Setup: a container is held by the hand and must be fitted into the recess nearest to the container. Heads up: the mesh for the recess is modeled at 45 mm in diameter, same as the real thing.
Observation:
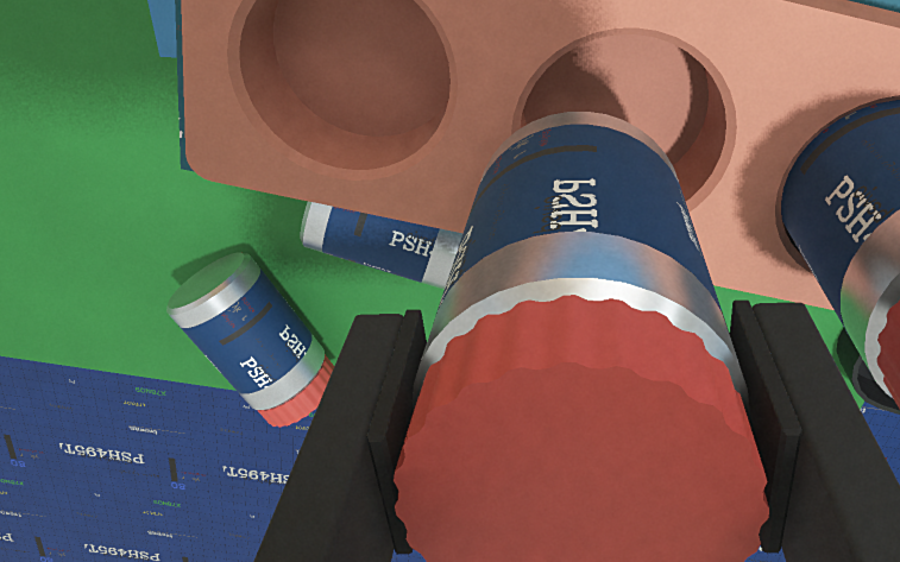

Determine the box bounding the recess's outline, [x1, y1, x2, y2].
[519, 37, 728, 227]
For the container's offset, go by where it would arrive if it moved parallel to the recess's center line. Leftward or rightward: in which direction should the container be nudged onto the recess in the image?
Rightward
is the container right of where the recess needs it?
no
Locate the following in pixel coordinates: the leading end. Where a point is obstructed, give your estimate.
(578, 204)
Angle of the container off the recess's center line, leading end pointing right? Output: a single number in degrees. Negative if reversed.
1
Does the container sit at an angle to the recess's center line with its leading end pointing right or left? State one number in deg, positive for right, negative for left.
1
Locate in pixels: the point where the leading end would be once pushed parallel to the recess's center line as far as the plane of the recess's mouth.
(577, 189)
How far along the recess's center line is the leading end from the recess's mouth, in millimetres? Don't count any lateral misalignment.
7.3 mm
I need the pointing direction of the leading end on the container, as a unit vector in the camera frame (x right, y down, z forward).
[0.07, -0.42, 0.90]
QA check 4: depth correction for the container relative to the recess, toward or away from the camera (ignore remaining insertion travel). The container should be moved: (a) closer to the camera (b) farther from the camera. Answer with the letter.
a
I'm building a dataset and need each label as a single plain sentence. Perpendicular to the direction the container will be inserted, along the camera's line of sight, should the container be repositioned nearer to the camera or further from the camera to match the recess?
It should be repositioned nearer to the camera.
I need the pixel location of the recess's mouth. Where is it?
(622, 139)
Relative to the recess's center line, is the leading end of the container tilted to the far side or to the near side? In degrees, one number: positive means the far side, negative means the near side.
4
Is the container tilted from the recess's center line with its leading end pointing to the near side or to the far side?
far side
